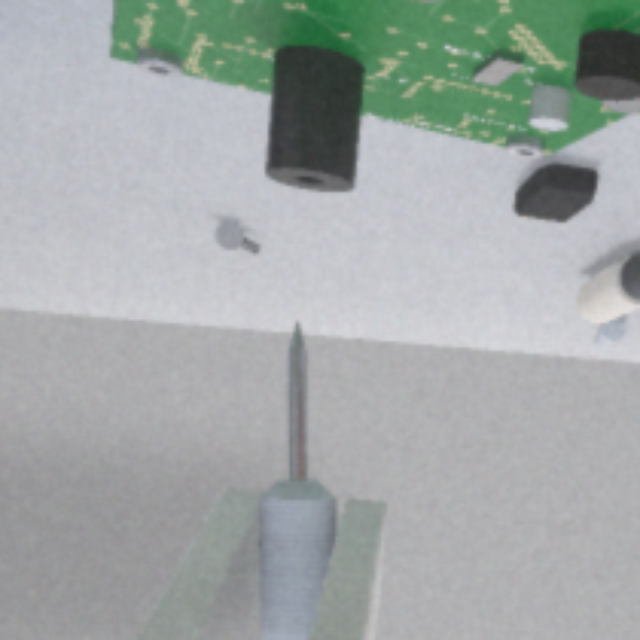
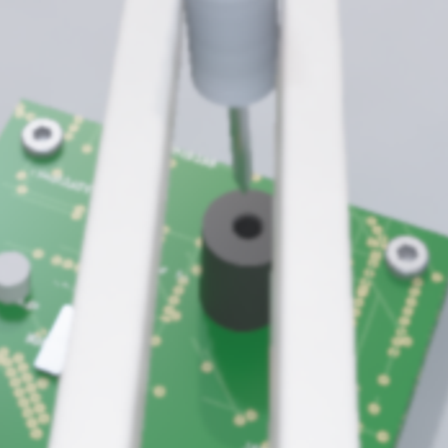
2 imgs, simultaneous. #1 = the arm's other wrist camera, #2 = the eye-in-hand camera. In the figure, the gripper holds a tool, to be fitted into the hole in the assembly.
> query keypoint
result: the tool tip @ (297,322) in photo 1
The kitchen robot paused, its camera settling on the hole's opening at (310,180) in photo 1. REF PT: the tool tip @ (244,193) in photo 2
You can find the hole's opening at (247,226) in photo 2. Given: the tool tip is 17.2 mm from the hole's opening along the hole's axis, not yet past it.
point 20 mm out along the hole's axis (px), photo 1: (296,352)
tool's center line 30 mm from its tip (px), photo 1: (298,587)
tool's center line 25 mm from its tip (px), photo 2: (233,35)
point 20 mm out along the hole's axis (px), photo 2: (256,114)
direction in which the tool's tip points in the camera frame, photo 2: [0.03, 0.73, 0.69]
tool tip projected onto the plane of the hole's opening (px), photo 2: (237,288)
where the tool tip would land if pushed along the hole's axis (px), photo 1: (310,164)
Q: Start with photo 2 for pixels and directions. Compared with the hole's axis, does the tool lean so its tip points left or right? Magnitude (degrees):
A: right, 5.0°
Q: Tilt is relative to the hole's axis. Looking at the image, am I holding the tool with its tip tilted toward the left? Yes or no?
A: No
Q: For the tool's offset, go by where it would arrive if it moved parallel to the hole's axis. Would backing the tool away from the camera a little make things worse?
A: No
